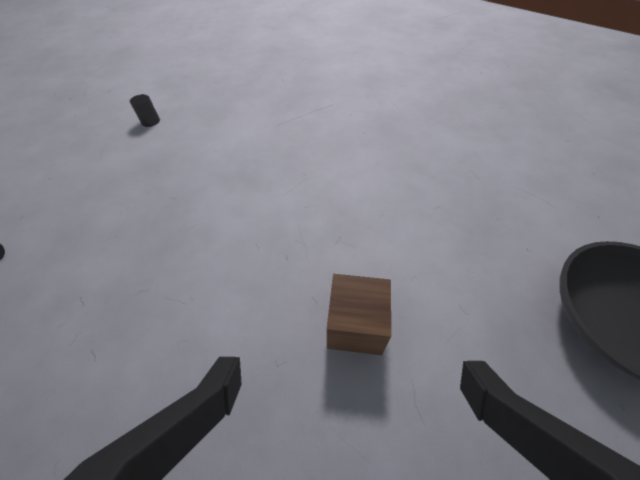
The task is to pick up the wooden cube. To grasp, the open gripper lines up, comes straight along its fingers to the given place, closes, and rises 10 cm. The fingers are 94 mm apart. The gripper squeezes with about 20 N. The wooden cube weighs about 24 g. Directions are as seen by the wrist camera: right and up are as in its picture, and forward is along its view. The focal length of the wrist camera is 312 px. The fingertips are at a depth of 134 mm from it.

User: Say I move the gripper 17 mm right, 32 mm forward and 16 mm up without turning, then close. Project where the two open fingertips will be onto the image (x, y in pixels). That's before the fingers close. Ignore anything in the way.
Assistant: (288, 315) and (467, 317)

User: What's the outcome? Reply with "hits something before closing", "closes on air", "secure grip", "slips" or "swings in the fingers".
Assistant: secure grip

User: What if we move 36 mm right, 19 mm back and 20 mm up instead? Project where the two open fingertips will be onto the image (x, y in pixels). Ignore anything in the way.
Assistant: (326, 338) and (584, 342)

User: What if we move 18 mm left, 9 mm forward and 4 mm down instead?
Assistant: (206, 370) and (411, 374)

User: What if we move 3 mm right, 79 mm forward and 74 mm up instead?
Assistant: (274, 214) and (412, 215)

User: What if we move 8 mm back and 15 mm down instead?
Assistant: (236, 416) and (469, 421)
